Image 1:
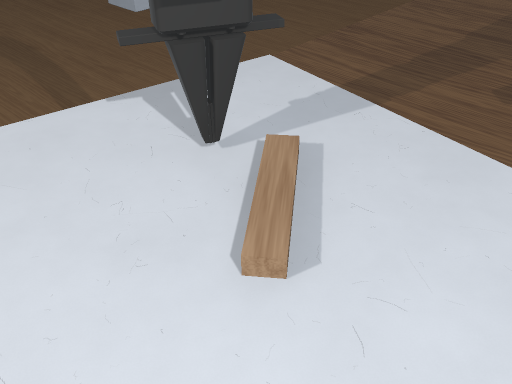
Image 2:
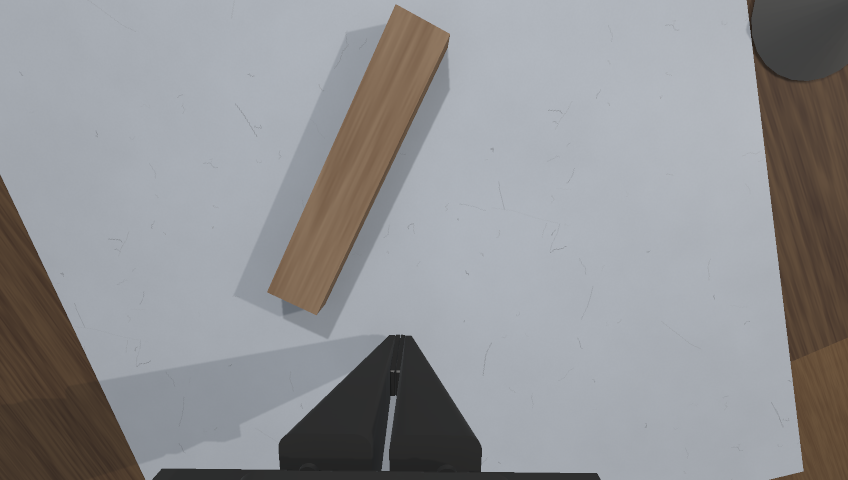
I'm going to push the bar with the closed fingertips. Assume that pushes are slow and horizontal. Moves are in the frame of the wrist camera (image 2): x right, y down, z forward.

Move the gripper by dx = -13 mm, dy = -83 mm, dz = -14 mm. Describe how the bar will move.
It slides along with almost no turn.

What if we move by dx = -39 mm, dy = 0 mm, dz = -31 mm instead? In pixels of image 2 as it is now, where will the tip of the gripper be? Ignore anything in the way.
(300, 367)

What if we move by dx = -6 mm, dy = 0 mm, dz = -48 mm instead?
(373, 385)

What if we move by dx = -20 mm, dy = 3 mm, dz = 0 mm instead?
(360, 350)
